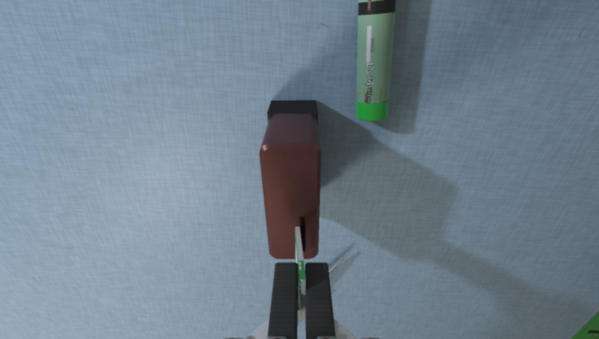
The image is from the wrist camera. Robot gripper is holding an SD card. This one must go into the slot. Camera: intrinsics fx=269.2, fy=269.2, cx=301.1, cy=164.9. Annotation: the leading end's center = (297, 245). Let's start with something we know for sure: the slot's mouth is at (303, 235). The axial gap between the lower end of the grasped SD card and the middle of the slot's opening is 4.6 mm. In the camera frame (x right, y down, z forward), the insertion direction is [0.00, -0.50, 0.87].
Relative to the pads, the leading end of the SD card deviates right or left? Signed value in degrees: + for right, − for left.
-5

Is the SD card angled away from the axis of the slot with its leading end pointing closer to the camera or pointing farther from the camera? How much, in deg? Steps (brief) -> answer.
If it were straight, the SD card would be seen about 46° from end-on
It's seen about 43° from end-on
Its rear end leans 46 - 43 = 3° closer to the camera, so its leading end points farther from the camera
=> Farther, 3°

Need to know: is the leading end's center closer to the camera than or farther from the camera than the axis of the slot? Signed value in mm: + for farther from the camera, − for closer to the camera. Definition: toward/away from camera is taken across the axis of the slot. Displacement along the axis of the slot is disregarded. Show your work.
Leading end at (297, 245), slot at (303, 235)
Gap along the axis ≈ 4.6 mm
Pushed straight in, it lands at (297, 238)
Its miss has a component of 3.5 px farther from the camera
Scale that way ≈ 1.41 px/mm
Offset = 3.5 / 1.41 = 2.5 mm
=> +2.5

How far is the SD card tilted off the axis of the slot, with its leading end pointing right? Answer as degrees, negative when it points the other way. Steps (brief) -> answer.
Leading end at (297, 245)
30 mm back along its center line: (302, 296)
If it were straight, that would be at (296, 300)
The difference has a component of 6.2 px right
At about 2.43 px/mm, that's 6.2 / 2.43 = 2.6 mm
Its rear end leans asin(2.6 / 30) = 5° that way, so its leading end points left
=> -5
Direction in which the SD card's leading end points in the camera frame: [-0.09, -0.44, 0.89]
